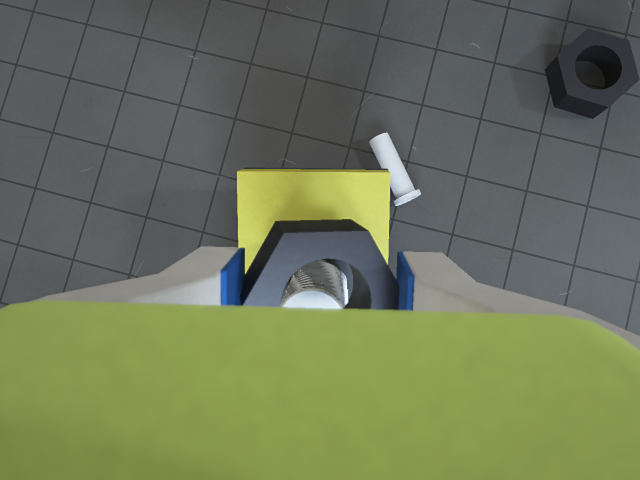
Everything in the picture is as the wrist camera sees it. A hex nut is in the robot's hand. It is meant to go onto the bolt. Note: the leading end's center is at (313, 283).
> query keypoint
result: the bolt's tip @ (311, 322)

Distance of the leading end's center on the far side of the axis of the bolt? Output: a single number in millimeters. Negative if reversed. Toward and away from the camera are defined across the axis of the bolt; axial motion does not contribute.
-15.2
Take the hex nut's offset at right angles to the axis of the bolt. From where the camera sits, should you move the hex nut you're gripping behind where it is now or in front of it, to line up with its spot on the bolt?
Behind
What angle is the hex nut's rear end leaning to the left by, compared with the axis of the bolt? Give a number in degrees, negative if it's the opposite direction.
-13
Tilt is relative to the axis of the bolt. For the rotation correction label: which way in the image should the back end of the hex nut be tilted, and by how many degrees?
Left, 13°
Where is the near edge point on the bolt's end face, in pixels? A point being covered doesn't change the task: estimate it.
(318, 291)
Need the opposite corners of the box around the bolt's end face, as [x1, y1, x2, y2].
[279, 290, 343, 352]
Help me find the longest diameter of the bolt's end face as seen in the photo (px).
65 px
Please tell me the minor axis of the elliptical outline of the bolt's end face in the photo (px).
61 px
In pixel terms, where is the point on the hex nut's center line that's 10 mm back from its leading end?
(320, 295)
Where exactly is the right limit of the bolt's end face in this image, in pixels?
(343, 328)
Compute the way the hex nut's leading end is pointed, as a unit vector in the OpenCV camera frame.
[-0.18, -0.19, 0.97]
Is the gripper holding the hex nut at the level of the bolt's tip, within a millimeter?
No
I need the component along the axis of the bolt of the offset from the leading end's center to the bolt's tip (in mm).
16.0 mm
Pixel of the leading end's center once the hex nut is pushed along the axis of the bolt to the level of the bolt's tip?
(316, 268)
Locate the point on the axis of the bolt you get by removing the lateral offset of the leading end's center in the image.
(307, 342)
